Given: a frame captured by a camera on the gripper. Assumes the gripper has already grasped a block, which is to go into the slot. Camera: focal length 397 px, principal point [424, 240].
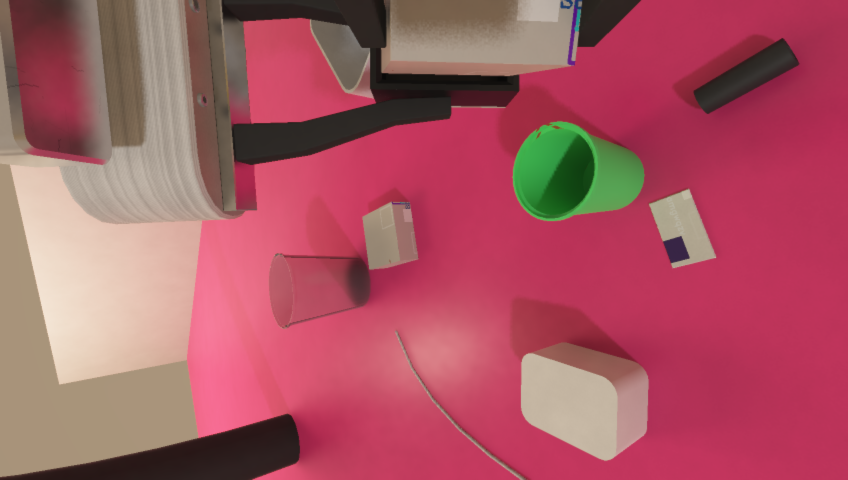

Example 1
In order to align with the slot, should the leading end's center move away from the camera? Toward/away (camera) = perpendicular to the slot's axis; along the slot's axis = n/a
yes

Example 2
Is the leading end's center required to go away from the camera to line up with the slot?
yes

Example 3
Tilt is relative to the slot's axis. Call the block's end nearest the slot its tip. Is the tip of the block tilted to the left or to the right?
The tip is tilted to the left.

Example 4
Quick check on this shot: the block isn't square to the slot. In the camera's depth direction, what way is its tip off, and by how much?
Away from the camera, 14°

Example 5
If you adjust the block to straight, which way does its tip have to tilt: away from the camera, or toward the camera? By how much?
Toward the camera, 14 degrees
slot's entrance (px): [445, 52]
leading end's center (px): [447, 47]
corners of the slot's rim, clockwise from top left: [381, 24], [510, 26], [508, 79], [381, 78]
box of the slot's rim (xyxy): [381, 24, 510, 79]
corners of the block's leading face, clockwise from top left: [380, 16], [513, 21], [509, 75], [381, 73]
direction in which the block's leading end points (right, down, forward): [-0.14, -0.33, 0.93]
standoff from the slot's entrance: 0.0115 m
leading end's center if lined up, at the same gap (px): [447, 39]
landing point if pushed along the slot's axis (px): [445, 59]
